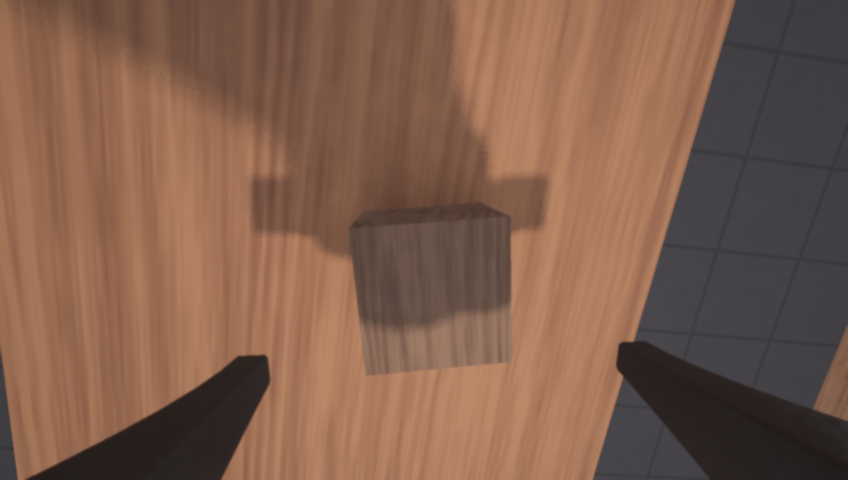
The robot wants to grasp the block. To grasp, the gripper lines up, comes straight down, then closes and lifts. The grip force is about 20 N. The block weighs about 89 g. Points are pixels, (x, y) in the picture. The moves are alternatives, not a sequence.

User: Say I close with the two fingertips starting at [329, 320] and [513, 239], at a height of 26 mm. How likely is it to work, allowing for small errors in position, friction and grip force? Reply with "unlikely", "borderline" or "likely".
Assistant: likely

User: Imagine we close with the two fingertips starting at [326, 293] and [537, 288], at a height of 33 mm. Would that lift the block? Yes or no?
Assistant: Yes

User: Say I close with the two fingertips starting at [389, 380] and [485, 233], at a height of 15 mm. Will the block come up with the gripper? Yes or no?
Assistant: No

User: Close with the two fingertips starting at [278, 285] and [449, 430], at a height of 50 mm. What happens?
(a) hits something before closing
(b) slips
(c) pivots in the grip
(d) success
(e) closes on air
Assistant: e

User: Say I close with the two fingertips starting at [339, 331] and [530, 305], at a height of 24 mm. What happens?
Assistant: It's held firmly, and lifts cleanly.

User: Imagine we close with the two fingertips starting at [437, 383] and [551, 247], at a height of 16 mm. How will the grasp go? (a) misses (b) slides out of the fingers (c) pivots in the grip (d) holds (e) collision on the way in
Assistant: b

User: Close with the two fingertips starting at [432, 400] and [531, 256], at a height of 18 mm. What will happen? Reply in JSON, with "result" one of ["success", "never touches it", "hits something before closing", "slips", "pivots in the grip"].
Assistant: {"result": "slips"}

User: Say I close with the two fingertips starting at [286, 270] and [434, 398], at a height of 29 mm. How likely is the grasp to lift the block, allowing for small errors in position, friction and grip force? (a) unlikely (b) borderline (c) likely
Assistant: a

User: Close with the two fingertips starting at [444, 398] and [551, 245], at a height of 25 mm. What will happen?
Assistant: It slips out as the fingers close.

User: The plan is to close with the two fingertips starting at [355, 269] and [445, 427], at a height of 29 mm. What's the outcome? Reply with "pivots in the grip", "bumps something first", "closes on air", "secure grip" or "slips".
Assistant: bumps something first
